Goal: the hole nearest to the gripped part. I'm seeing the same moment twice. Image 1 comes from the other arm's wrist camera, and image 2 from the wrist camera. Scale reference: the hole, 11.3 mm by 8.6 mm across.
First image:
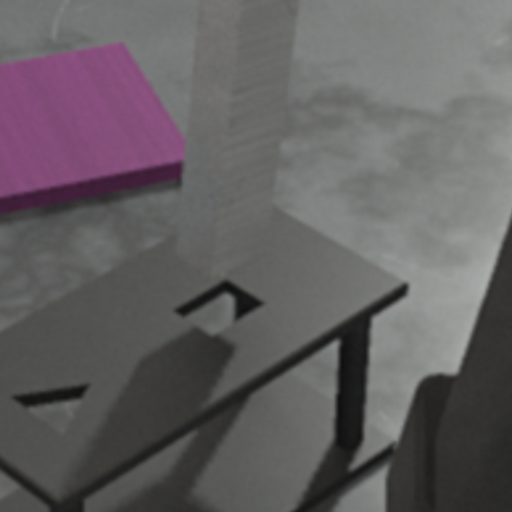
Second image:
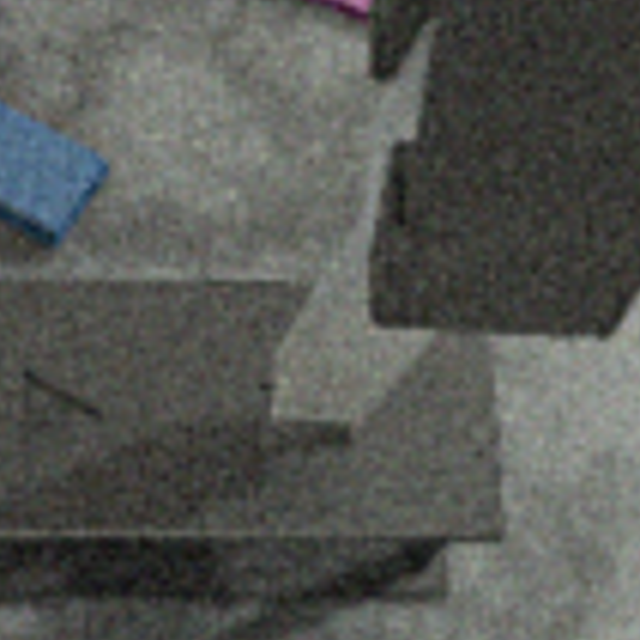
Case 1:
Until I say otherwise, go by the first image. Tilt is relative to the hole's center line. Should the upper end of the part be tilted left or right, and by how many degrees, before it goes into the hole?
Left, 6 degrees

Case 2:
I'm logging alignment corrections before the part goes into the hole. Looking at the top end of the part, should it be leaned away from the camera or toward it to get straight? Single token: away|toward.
toward

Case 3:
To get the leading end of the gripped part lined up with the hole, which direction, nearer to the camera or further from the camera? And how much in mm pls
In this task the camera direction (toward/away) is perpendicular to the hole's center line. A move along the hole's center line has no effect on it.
0 mm

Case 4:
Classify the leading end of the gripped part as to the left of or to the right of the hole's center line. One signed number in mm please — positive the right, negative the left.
0
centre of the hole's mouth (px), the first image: (219, 306)
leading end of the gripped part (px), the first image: (220, 258)
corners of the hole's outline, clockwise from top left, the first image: (172, 310), (226, 278), (266, 303), (211, 335)
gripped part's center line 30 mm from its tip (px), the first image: (241, 71)
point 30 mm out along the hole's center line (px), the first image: (218, 134)
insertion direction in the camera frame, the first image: [-0.01, 0.69, 0.72]
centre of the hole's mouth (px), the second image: (305, 415)
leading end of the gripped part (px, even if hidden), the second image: (315, 390)
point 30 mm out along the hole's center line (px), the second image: (339, 320)
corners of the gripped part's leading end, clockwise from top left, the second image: (278, 360), (354, 368), (353, 421), (276, 413)
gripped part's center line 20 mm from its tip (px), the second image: (359, 330)
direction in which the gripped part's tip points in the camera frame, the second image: [-0.20, 0.21, 0.96]
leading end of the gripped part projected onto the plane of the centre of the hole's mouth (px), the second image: (306, 415)
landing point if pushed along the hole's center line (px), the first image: (220, 306)

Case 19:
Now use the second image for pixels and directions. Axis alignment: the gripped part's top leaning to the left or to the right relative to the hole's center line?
right

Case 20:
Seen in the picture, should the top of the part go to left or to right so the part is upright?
left
